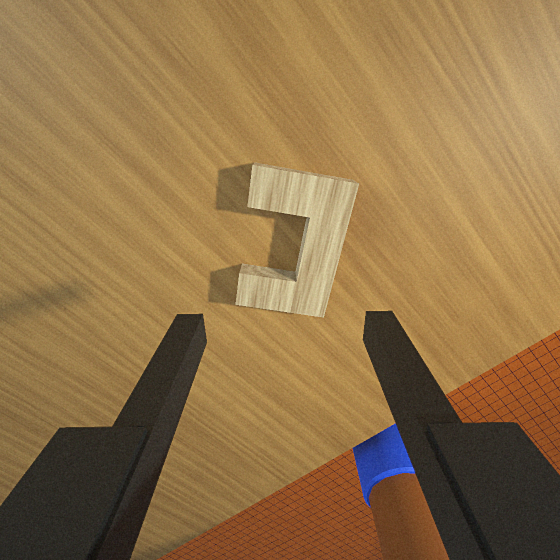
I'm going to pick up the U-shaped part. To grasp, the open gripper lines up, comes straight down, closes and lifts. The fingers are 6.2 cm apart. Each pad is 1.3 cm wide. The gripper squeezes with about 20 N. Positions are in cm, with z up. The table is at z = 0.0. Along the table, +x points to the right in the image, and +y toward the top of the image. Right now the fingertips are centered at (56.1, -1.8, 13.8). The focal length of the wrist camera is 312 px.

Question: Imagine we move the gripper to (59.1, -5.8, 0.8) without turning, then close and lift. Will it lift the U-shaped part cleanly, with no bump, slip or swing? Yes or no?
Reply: No

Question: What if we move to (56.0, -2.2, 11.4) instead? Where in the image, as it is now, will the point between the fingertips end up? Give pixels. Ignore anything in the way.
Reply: (280, 304)

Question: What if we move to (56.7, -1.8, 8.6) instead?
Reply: (294, 273)

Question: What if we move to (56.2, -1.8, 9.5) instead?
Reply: (284, 279)

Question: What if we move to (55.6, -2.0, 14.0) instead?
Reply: (269, 331)
